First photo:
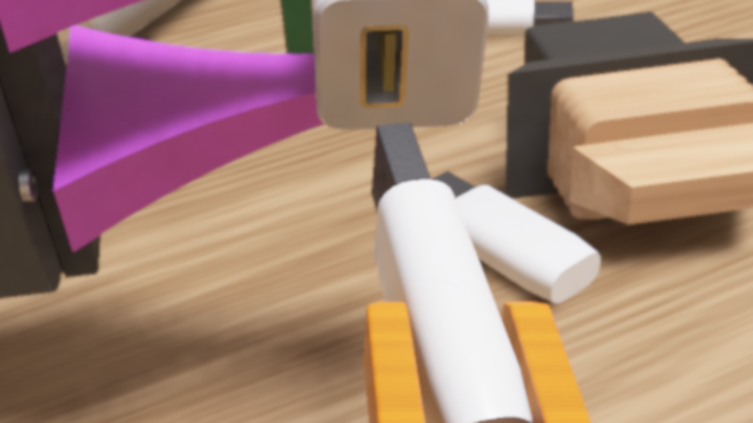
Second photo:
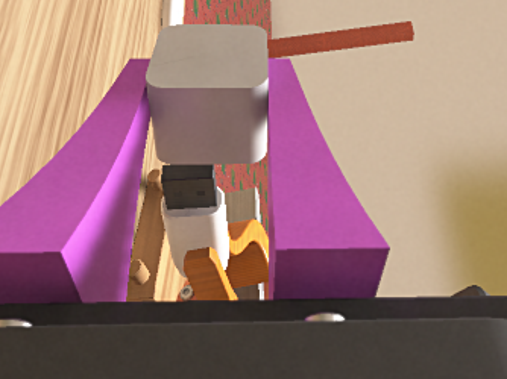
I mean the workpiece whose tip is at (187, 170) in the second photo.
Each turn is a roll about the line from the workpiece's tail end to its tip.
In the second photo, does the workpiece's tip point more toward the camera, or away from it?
toward
